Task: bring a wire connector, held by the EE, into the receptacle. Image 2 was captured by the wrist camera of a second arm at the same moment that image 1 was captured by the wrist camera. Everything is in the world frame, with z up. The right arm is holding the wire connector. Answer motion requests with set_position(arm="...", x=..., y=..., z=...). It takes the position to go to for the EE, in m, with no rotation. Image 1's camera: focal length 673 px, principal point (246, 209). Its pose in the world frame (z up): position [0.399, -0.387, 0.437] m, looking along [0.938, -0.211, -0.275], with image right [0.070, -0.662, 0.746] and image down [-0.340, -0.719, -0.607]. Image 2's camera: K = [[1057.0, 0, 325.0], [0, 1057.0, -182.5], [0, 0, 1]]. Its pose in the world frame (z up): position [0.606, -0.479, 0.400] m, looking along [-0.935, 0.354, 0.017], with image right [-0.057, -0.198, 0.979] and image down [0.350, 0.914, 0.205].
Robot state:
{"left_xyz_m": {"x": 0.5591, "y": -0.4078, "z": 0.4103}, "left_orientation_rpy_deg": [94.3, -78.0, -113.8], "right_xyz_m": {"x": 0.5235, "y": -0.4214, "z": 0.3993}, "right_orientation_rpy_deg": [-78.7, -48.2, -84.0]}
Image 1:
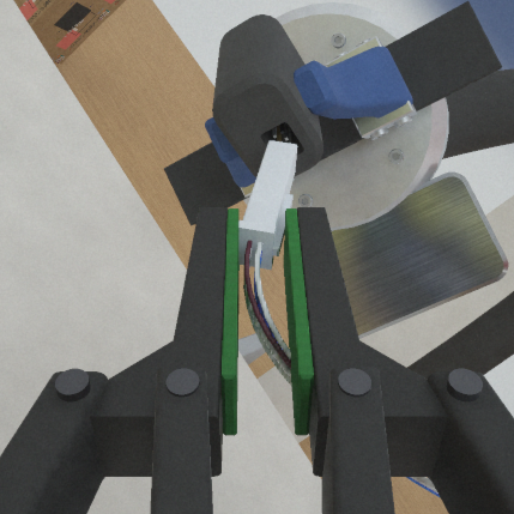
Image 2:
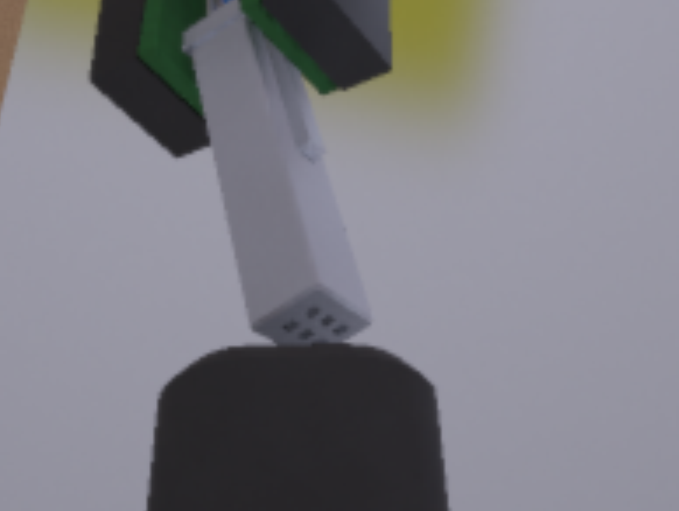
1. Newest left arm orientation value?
[94.3, -78.0, -113.8]
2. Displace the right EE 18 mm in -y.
set_position(arm="right", x=0.5235, y=-0.4394, z=0.3993)
